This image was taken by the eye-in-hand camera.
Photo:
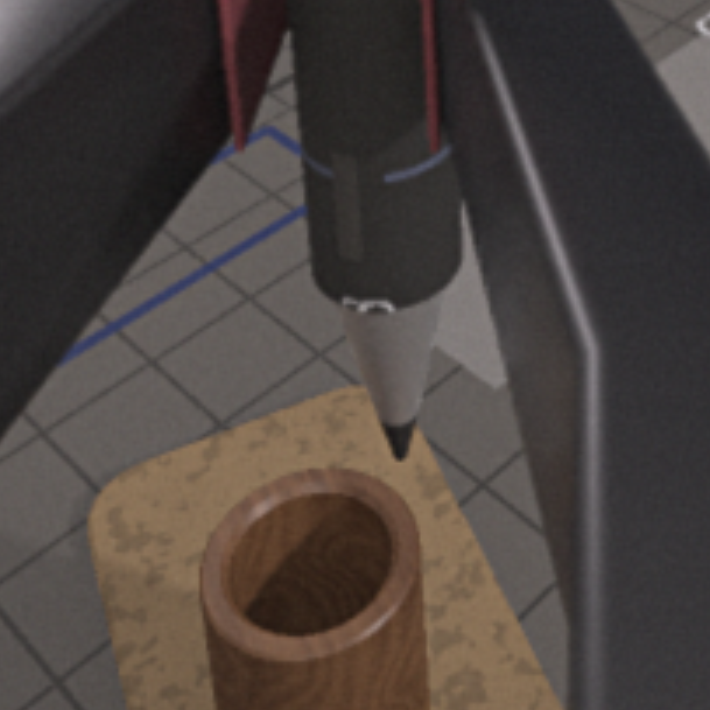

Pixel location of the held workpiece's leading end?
[400, 455]
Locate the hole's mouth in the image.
[310, 555]
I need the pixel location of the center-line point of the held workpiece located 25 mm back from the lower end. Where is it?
[389, 280]
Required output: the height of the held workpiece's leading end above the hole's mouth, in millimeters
8
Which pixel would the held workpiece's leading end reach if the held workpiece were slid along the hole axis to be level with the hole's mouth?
[404, 510]
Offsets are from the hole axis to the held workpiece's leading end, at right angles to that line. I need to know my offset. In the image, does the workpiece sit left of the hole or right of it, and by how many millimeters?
Right of it, 11 mm
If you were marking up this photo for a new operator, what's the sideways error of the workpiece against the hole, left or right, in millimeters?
Right, 11 mm
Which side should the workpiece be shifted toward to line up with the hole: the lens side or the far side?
the lens side
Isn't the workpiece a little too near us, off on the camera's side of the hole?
No
